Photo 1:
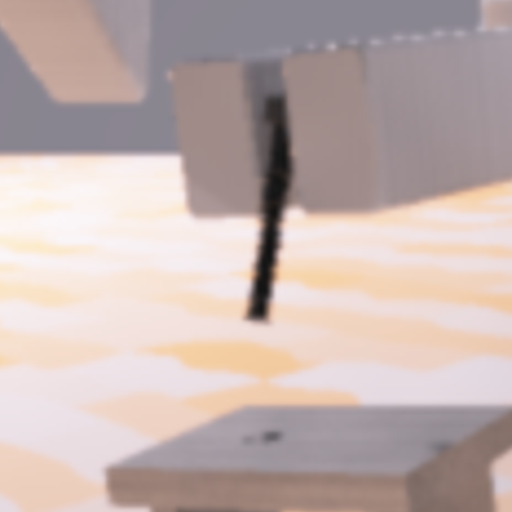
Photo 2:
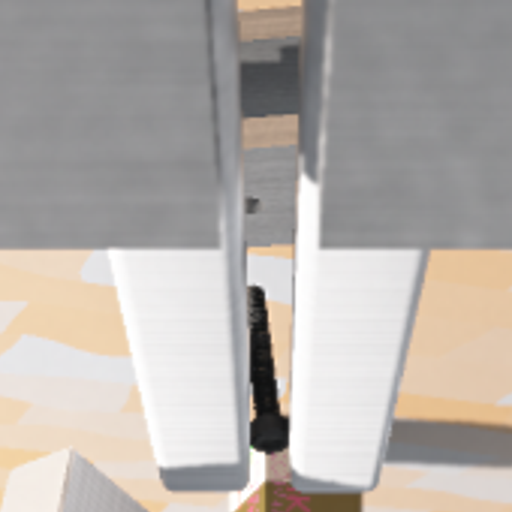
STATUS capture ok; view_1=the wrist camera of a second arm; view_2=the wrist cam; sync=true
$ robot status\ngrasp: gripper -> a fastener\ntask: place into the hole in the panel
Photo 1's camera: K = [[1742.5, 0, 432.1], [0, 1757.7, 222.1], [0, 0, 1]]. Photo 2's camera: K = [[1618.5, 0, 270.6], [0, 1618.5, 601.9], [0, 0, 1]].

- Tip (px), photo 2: x=252, y=292
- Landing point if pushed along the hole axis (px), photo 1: x=270, y=437

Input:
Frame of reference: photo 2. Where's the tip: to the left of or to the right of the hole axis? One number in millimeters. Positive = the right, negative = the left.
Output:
0.6

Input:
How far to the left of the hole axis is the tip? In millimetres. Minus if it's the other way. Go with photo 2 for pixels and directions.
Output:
-0.6
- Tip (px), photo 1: x=257, y=322
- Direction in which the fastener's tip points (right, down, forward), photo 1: [-0.15, 0.99, -0.06]
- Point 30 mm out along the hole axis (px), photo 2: x=246, y=449

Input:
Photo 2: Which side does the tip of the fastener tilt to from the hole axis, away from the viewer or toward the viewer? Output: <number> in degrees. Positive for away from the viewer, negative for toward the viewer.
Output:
16

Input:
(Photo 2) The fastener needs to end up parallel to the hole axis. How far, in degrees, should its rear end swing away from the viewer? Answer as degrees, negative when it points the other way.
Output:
16
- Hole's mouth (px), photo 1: x=263, y=437

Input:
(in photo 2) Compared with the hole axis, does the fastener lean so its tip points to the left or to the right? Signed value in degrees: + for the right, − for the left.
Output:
-6

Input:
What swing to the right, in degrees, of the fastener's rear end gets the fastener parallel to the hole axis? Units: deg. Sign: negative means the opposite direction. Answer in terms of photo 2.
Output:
-6
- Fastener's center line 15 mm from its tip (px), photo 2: x=265, y=397
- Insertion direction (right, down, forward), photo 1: [0.10, 0.99, 0.11]
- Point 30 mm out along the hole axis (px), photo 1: x=227, y=121
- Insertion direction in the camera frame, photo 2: [0.00, -0.98, 0.22]
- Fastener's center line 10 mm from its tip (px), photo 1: x=272, y=216
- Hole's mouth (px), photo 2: x=247, y=205
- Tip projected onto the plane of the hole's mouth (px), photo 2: x=252, y=204

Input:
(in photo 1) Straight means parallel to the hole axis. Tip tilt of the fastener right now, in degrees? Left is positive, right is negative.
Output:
+15°

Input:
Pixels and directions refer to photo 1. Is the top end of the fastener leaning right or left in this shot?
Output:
Right.
